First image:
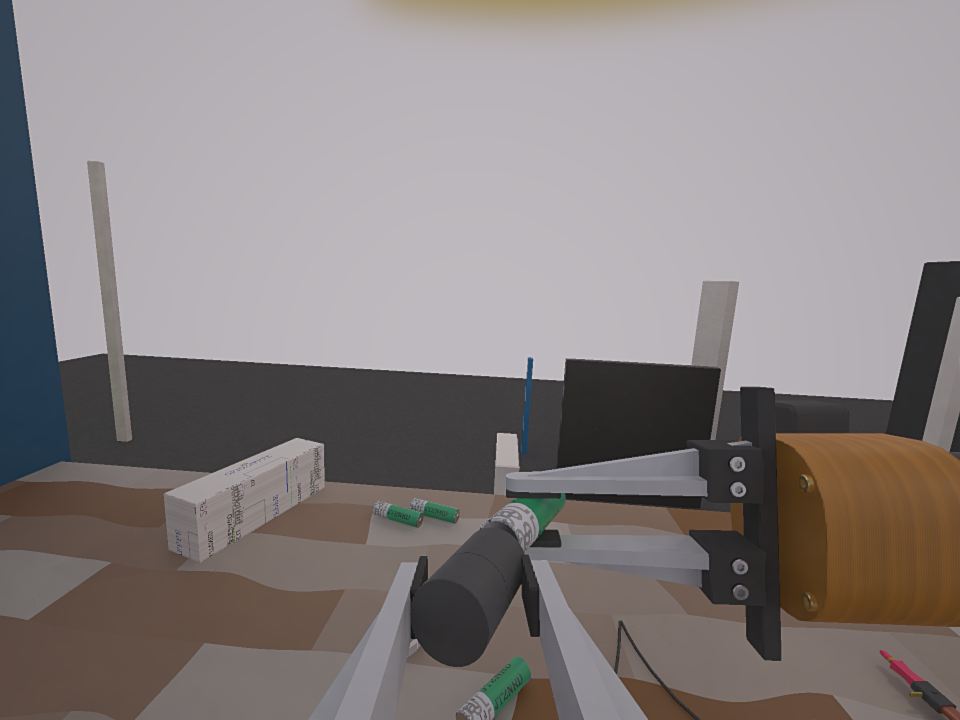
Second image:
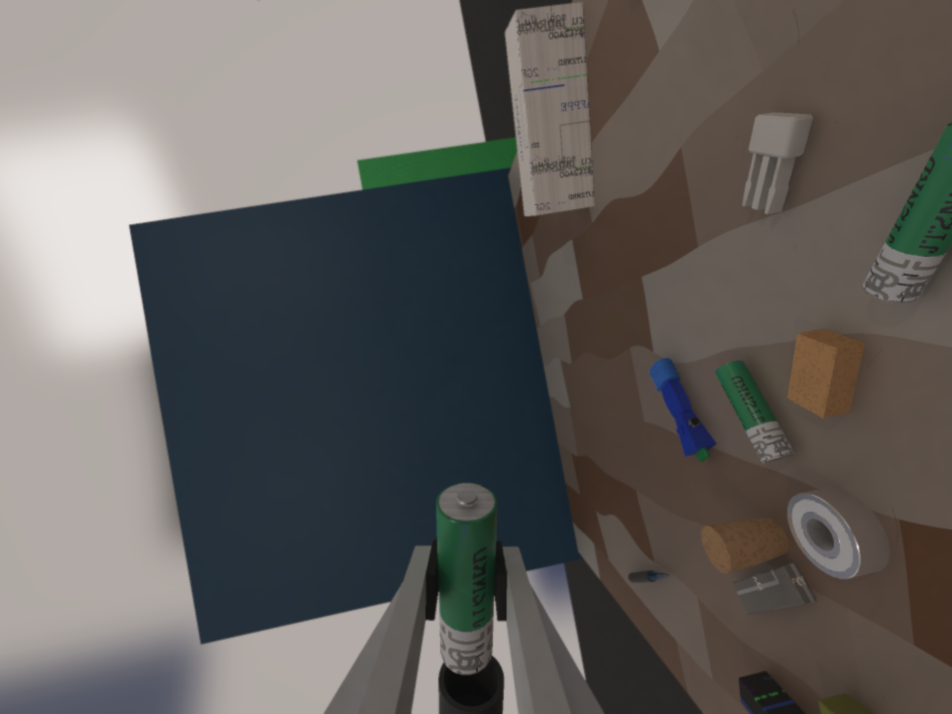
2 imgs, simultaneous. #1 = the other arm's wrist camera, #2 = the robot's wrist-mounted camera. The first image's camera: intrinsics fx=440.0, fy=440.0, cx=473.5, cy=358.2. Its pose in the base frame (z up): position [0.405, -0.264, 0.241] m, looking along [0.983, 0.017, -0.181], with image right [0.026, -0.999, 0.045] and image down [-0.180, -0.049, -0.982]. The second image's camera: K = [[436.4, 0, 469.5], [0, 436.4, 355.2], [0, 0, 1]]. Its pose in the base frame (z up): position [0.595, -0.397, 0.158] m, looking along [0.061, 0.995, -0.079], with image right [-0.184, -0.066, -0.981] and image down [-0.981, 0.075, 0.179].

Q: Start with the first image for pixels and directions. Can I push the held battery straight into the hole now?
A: Not yet. Swing the held battery's rear end 6° to the left, pivoting on its tip. Move the held battery 1 mm to the right and 1 mm toward the bottom of the picture. Then guide it straight in.
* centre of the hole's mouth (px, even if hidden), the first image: [494, 560]
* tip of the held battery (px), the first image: [498, 543]
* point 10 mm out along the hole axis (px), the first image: [505, 546]
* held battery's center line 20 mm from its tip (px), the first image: [522, 520]
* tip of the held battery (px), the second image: [466, 648]
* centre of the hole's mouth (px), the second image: [471, 677]
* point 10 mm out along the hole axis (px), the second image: [471, 649]
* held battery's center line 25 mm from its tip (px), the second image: [466, 580]
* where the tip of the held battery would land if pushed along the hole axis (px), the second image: [466, 672]
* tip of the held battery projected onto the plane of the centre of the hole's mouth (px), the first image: [489, 554]
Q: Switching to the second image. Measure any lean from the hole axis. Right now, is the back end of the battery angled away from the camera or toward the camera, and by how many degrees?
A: Toward the camera, 6 degrees
